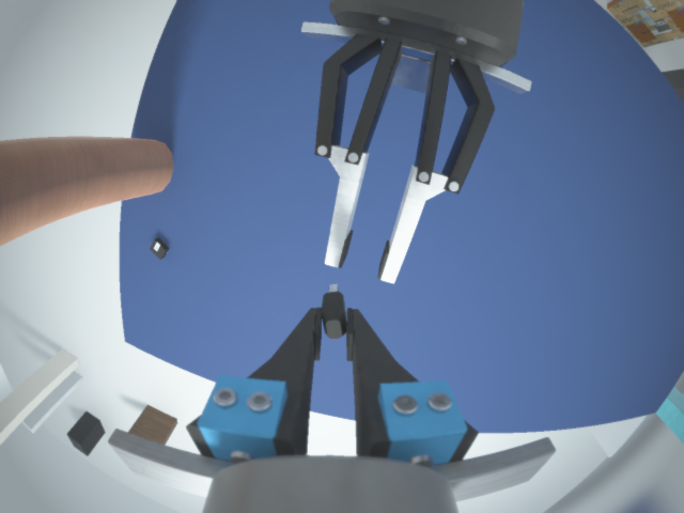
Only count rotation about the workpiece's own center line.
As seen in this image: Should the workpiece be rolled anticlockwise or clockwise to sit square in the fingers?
Clockwise
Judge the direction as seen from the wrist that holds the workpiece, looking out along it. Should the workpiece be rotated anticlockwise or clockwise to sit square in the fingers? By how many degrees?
9° clockwise
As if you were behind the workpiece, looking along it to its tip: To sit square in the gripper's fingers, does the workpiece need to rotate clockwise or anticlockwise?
Clockwise
